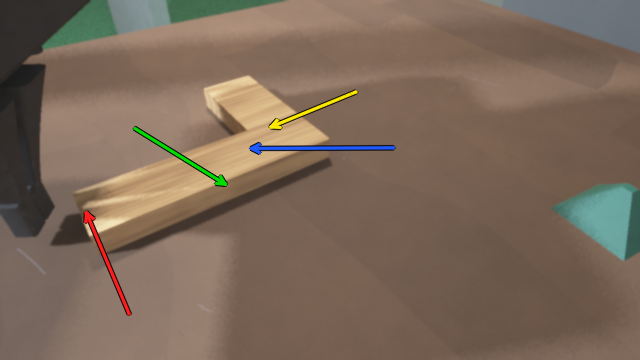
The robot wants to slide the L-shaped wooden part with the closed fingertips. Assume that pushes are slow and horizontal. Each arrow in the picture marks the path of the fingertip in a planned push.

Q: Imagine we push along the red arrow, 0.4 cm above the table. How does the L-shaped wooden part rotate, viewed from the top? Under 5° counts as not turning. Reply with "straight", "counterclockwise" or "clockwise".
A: clockwise

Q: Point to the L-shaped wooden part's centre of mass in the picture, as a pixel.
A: (226, 149)
